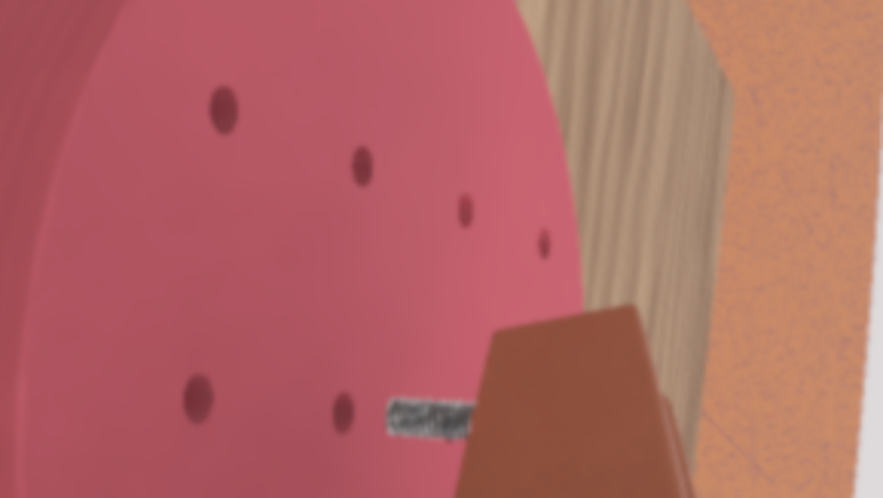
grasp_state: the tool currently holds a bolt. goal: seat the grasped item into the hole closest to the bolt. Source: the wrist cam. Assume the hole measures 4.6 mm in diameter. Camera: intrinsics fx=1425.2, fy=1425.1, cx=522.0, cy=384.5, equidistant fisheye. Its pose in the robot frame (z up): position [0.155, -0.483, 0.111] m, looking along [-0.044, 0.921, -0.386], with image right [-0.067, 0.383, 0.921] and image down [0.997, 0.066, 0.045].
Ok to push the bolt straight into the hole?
Yes. It's lined up and straight, so guide it straight in.
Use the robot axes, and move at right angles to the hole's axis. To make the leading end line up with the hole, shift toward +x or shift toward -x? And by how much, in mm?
0.0 mm
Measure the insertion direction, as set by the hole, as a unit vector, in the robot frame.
[0.00, 0.00, -1.00]
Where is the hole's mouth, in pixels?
[343, 413]
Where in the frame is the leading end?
[392, 416]
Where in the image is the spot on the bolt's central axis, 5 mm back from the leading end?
[436, 419]
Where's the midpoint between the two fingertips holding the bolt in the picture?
[588, 371]
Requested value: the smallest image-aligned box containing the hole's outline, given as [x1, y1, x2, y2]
[332, 391, 354, 435]
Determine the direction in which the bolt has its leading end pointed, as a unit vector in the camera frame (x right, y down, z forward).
[-0.92, -0.05, 0.39]
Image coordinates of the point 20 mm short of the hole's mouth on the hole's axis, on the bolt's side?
[519, 424]
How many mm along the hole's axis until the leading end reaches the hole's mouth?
5.8 mm
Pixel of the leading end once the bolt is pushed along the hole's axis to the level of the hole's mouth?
[343, 413]
